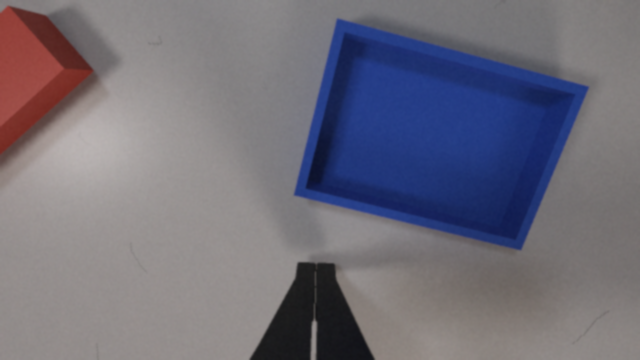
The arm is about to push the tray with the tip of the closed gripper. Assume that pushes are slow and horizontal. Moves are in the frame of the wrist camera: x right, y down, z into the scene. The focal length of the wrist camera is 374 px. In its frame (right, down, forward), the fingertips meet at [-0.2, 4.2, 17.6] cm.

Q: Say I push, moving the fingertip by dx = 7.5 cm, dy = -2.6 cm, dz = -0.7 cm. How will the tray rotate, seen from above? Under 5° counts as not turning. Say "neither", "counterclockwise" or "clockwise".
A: counterclockwise
